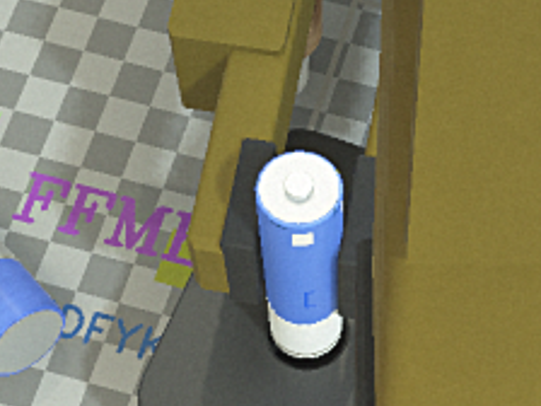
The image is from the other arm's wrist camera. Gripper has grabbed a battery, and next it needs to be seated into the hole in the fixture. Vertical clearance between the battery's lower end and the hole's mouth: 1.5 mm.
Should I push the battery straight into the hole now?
Yes. It's lined up and straight, so push it straight in.
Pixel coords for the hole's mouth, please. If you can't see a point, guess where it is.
x=306, y=330
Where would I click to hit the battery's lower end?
x=306, y=326
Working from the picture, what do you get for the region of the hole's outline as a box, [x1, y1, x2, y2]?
[267, 295, 346, 367]
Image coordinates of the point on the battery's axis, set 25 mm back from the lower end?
x=302, y=264
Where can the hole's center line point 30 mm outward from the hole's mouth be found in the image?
x=303, y=256
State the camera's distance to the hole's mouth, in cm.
25.3 cm
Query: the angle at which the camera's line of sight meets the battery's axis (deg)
26
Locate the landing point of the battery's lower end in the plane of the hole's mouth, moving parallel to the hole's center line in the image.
x=306, y=329
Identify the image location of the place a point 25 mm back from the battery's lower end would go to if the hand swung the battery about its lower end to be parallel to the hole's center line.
x=303, y=264
